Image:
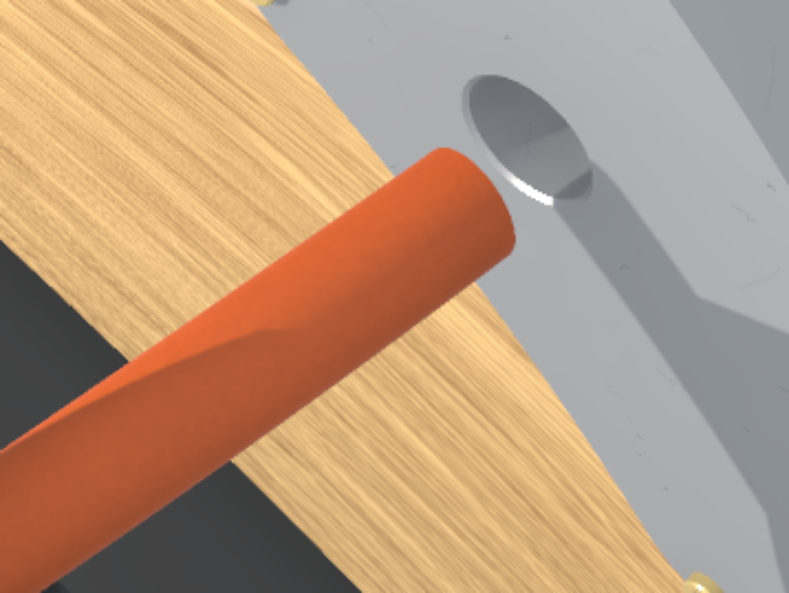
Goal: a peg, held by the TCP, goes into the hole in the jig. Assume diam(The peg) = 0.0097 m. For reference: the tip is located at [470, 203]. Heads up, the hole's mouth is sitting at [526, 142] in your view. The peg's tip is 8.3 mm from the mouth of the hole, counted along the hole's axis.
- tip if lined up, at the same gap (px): [463, 208]
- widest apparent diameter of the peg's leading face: 129 px
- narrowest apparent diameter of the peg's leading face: 56 px
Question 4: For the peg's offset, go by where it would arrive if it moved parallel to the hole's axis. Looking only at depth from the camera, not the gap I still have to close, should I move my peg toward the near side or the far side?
Toward the far side.
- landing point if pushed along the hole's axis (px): [533, 136]
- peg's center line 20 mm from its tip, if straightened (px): [296, 382]
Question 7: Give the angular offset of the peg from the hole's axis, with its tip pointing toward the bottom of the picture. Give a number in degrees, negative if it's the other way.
9
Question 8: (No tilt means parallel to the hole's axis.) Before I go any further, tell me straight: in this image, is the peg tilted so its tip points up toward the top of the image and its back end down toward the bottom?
No
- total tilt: 9°
